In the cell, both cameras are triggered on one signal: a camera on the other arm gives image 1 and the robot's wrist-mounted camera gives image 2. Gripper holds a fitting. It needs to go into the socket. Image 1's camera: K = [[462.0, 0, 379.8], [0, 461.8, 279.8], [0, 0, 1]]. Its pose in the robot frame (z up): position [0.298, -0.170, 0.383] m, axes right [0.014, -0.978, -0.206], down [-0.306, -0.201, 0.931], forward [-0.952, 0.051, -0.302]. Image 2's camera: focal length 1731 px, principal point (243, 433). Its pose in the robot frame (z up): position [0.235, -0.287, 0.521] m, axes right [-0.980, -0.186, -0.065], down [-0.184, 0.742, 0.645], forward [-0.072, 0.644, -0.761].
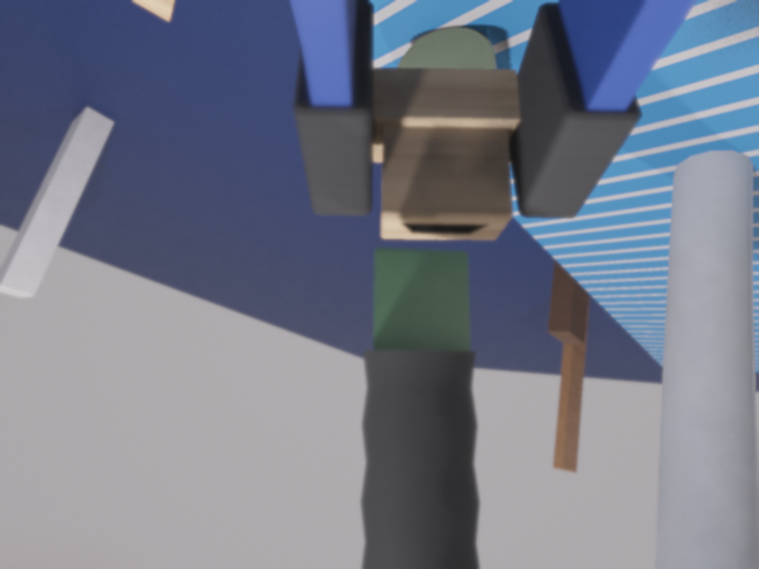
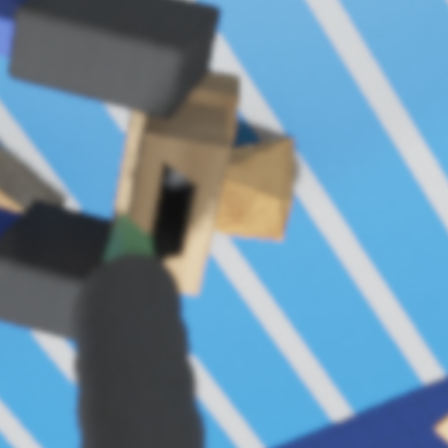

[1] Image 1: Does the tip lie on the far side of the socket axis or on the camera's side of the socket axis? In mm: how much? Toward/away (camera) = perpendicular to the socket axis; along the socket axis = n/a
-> 5.5 mm to the camera's side

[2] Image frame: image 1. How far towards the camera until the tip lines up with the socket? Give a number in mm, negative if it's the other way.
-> -5.5

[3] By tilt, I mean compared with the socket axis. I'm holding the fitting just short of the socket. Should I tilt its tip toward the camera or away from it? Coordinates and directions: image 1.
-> Away from the camera.

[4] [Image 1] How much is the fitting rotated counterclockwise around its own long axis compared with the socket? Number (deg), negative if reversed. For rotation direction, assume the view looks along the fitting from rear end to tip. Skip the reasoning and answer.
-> -7

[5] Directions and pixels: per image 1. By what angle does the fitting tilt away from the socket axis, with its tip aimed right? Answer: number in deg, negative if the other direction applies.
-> 0
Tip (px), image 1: (418, 252)
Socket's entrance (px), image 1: (443, 229)
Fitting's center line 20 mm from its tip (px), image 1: (419, 401)
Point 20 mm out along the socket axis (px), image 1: (446, 361)
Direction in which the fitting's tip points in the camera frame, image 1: [0.01, -0.98, 0.17]
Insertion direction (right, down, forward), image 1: [0.01, -0.97, 0.26]
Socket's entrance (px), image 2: (172, 218)
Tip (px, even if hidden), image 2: (121, 263)
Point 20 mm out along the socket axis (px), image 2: (169, 291)
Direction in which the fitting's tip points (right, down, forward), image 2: [-0.11, -0.50, 0.86]
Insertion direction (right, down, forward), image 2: [-0.02, -0.50, 0.87]
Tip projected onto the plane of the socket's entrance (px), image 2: (123, 244)
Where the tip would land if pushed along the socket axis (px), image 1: (418, 215)

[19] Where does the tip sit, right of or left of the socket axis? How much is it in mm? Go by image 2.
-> 5.5 mm left

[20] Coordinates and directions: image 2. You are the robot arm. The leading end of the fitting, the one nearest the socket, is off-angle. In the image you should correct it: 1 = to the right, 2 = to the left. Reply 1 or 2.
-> 1

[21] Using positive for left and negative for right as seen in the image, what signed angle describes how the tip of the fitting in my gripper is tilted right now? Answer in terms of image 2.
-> 5°
